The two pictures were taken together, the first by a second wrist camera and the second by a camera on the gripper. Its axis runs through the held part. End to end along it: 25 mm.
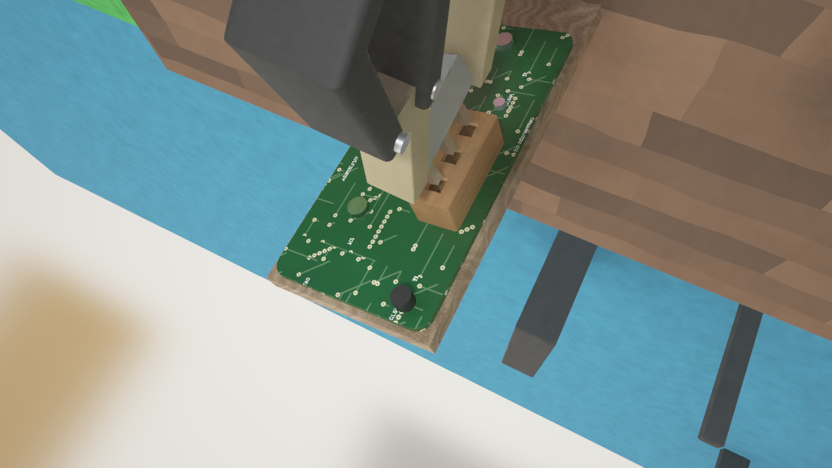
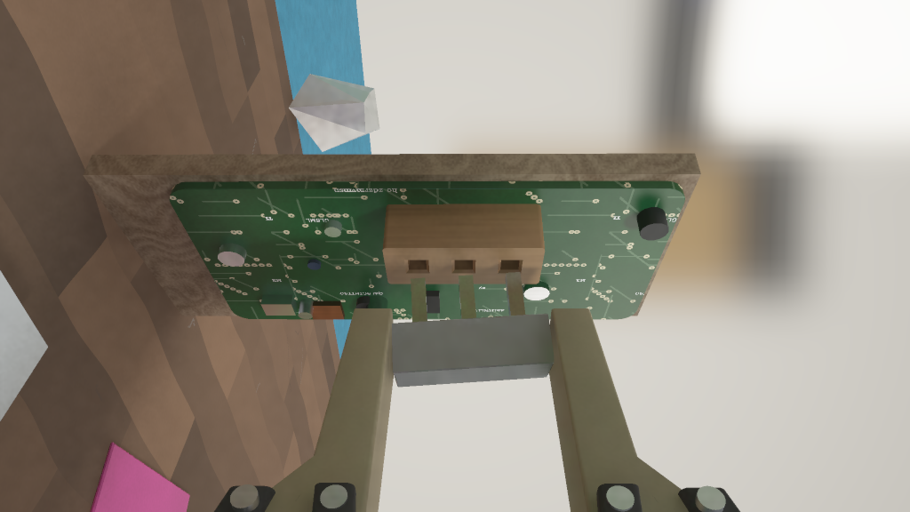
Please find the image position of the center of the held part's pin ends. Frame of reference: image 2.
(465, 278)
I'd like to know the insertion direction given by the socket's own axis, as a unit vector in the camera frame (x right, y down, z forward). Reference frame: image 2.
[0.01, -0.82, 0.57]
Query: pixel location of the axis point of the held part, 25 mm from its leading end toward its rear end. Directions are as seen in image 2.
(473, 374)
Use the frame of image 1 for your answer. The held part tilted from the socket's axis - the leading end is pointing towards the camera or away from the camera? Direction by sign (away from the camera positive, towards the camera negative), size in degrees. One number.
-4
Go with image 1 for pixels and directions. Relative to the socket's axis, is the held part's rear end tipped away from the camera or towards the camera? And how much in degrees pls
Away, 4°
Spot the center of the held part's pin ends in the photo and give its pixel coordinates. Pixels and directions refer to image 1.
(450, 150)
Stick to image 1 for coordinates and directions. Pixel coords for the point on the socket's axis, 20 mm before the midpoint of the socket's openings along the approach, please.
(436, 116)
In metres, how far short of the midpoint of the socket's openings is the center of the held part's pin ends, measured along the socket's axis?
0.004 m
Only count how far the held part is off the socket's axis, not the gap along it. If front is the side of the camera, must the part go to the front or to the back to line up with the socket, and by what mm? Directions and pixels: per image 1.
To the back, 1 mm.
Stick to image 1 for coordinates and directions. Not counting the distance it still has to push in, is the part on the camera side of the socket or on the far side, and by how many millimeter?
On the camera side, 1 mm.
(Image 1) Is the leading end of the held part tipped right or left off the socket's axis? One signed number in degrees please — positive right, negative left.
+10
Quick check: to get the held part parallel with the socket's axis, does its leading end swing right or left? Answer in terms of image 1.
Left
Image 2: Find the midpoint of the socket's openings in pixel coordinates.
(463, 266)
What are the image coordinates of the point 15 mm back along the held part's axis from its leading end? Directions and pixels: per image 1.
(431, 121)
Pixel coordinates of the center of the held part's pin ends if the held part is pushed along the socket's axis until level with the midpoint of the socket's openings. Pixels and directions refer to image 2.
(465, 264)
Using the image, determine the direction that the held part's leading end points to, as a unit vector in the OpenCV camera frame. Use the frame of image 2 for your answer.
[-0.07, -0.90, 0.43]
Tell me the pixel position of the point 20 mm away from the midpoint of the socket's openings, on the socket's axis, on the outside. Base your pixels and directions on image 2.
(463, 335)
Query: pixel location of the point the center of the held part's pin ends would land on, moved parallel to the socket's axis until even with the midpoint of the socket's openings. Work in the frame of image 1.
(453, 157)
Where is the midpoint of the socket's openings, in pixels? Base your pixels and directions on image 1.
(452, 155)
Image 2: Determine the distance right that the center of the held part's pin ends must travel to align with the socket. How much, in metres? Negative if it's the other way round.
0.000
